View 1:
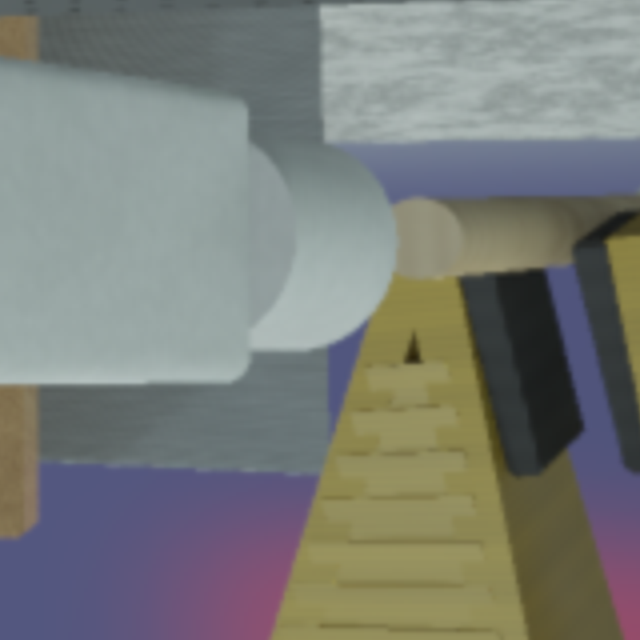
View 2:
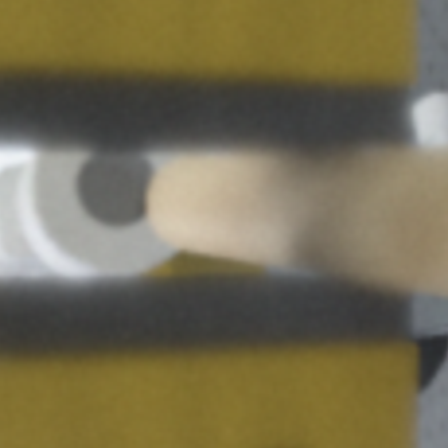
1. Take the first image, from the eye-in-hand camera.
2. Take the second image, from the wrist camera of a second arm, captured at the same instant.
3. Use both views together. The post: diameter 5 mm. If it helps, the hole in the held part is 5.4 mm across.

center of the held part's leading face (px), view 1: x=293, y=244
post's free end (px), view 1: x=418, y=238
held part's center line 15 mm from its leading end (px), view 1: x=126, y=232
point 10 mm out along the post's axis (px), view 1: x=352, y=242
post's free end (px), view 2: x=193, y=203
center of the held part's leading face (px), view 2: x=117, y=185
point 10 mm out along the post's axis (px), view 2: x=151, y=200
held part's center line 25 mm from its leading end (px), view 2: x=77, y=221
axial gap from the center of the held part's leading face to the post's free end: 20 mm
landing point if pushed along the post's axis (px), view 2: x=193, y=188
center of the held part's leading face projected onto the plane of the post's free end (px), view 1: x=431, y=236
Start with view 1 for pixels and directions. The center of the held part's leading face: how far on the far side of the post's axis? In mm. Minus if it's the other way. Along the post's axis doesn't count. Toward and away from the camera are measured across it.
-1
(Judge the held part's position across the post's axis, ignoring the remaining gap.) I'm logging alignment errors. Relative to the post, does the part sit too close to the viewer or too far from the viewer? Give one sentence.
It sits too close to the viewer.
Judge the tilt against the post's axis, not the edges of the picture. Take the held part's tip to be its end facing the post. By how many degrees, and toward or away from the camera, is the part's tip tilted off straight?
7 degrees, toward the camera.
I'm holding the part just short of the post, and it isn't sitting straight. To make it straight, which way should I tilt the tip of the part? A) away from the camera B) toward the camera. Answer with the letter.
A
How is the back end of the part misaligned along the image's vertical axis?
Tilted up
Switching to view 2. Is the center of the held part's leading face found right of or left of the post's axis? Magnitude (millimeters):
0 mm
